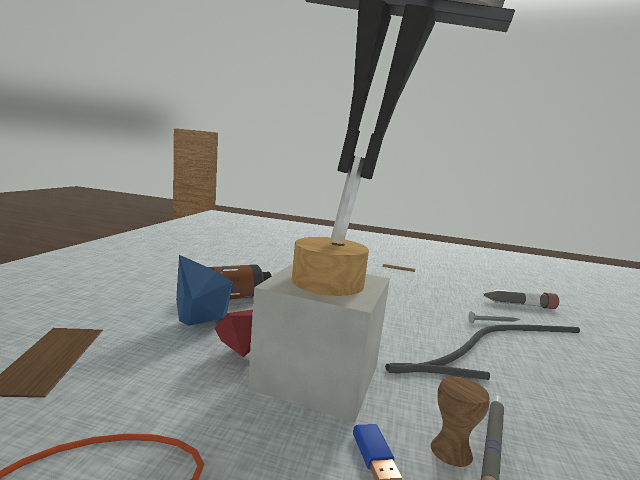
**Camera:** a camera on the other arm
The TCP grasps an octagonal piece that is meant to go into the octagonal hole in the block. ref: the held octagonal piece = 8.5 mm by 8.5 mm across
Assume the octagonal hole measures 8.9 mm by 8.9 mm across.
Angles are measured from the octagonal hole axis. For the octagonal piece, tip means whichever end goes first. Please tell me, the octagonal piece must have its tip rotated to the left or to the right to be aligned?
To the right.
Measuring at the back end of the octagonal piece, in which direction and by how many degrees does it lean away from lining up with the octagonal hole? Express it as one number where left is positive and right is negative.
-8°
